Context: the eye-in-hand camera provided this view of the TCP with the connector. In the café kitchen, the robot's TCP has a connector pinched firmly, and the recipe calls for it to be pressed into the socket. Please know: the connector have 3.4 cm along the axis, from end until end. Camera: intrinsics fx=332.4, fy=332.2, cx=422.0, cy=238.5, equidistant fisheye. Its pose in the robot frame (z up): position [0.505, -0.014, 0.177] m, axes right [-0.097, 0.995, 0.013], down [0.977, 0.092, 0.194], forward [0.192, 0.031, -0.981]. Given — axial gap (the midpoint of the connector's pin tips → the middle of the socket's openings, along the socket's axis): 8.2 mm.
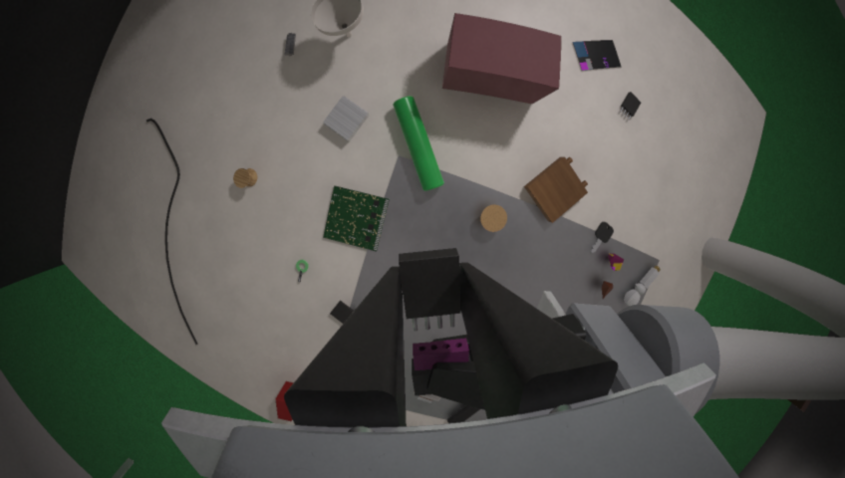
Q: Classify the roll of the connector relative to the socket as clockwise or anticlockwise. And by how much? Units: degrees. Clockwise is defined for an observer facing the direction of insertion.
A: anticlockwise, 1.1°

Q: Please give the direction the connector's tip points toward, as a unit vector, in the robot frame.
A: [0.95, 0.18, -0.25]
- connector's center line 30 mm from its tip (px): (429, 264)

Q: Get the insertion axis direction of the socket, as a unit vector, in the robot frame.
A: [0.96, 0.18, -0.22]

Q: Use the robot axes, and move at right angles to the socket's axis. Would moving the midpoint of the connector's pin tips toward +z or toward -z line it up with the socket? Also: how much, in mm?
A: +z, 3 mm

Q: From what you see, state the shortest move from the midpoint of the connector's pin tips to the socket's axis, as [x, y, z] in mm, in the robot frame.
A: [0.3, 2.0, 2.7]
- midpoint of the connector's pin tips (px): (434, 327)

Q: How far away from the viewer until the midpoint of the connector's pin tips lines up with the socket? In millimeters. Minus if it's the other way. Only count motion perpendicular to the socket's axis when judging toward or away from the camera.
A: -3

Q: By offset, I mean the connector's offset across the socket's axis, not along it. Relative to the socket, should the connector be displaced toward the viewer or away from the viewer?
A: Toward the viewer
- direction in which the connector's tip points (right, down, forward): [0.08, 0.90, 0.43]
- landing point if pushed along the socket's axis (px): (435, 342)

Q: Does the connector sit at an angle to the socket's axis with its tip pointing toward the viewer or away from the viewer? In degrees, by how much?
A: away, 1.4°
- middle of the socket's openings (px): (440, 346)

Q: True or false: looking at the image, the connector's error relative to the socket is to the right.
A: False
